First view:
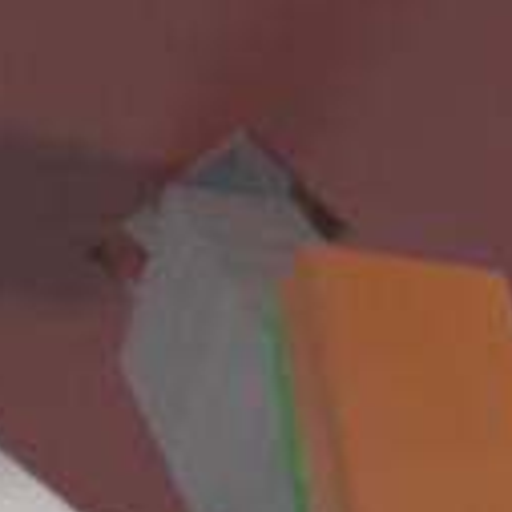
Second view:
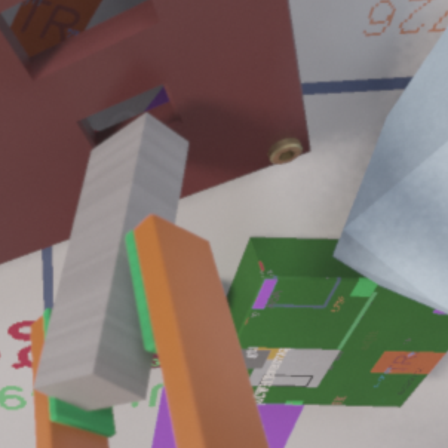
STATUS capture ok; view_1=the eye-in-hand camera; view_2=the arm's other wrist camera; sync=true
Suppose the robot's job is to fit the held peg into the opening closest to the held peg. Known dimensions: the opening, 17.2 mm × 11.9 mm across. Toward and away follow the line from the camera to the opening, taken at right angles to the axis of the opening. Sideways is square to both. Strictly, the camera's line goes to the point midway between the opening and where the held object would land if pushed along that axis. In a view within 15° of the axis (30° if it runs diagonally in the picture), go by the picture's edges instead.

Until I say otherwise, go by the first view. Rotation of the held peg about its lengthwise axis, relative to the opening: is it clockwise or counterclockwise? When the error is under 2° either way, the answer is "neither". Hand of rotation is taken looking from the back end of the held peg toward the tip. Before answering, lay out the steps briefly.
Across its tip, its midline runs from (143, 276) to (266, 291)
Matched to the opening, that would run from (161, 247) to (248, 319)
So it's rolled about 31° counterclockwise
=> counterclockwise
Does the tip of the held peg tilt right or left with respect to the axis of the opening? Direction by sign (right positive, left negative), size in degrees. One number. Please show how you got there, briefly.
Tip at (205, 283)
10 mm back along its center line: (240, 342)
If it were straight, that would be at (197, 358)
The difference has a component of 41.5 px right
At about 12.82 px/mm, that's 41.5 / 12.82 = 3.2 mm
Its back end leans asin(3.2 / 10) = 19° that way, so its tip points left
=> -19
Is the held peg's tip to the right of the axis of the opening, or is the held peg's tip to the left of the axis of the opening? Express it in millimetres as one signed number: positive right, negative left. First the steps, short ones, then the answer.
Tip at (205, 283), opening at (214, 240)
Gap along the axis ≈ 6.4 mm
Pushed straight in, it lands at (210, 240)
Its miss has a component of 4.4 px left
Scale that way ≈ 11.76 px/mm
Offset = 4.4 / 11.76 = 0.4 mm
=> -0.4
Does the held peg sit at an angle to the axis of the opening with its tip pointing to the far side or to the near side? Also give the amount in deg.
far side, 9°
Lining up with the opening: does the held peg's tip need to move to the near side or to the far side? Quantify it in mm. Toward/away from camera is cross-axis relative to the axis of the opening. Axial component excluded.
0.0 mm
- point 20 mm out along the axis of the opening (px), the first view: (199, 387)
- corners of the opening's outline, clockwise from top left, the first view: (95, 251), (244, 137), (338, 229), (187, 333)
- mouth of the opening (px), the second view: (130, 122)
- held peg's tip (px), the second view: (138, 146)
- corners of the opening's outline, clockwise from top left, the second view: (80, 122), (163, 86), (178, 122), (100, 154)
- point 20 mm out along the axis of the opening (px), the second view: (151, 201)
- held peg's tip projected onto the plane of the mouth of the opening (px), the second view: (131, 122)
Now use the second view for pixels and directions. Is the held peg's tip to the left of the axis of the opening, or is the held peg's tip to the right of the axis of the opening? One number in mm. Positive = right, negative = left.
+0.3
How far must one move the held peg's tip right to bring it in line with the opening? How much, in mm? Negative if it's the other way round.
-0.3
